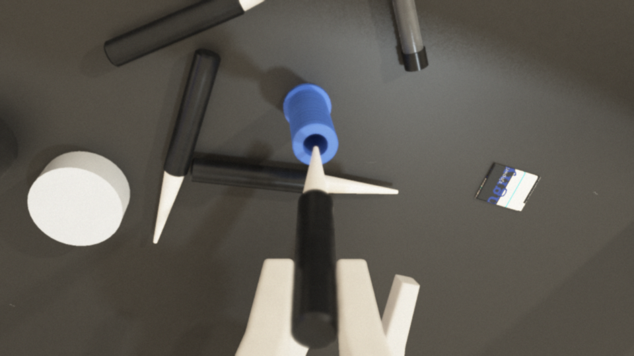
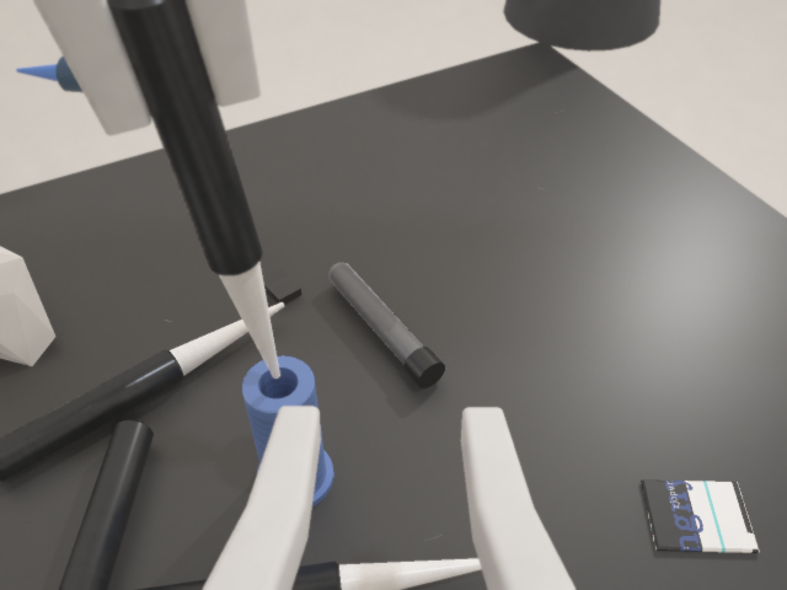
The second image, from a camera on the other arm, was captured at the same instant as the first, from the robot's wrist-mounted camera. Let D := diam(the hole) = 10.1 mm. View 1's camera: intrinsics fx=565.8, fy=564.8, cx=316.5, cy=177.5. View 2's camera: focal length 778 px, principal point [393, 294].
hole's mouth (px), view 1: [315, 145]
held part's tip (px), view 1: [315, 148]
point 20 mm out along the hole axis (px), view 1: [320, 167]
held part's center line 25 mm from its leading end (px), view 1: [315, 178]
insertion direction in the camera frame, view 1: [-0.09, -0.46, 0.88]
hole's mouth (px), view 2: [278, 382]
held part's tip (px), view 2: [276, 375]
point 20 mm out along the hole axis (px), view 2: [268, 330]
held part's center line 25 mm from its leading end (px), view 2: [254, 310]
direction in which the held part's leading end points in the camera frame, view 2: [0.09, 0.67, 0.74]
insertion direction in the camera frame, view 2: [0.01, 0.70, 0.71]
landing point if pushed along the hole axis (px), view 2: [277, 383]
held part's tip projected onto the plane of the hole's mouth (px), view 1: [315, 145]
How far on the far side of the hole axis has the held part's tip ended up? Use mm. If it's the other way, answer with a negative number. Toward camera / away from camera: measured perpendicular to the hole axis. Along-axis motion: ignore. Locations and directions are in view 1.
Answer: 0.0
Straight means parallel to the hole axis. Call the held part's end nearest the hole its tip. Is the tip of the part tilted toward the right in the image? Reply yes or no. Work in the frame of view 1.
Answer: yes
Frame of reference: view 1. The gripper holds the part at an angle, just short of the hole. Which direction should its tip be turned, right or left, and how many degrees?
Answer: Left, 5 degrees
